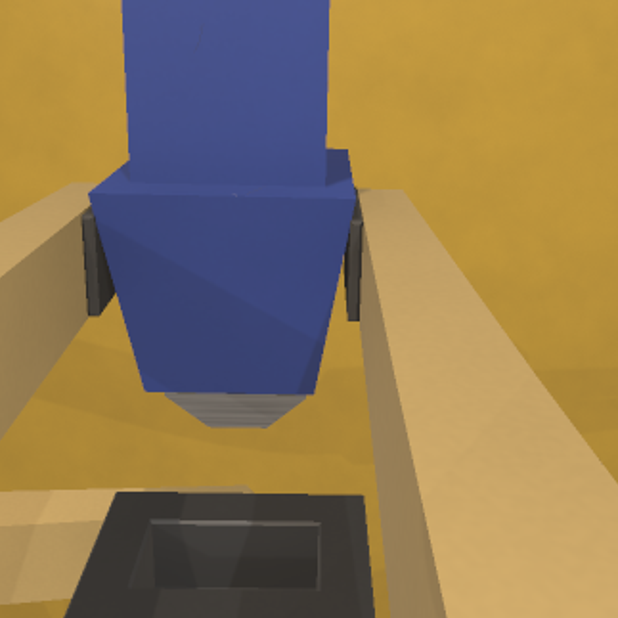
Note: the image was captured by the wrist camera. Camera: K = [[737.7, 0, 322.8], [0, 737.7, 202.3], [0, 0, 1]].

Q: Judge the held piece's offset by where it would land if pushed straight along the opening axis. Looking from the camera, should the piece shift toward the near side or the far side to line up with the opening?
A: Near side
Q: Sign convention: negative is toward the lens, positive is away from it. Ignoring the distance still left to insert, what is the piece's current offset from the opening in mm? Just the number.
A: 19.0
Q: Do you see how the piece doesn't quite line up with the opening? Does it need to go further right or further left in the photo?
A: It needs to go further left.
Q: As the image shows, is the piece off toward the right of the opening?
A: Yes
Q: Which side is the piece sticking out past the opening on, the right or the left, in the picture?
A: right
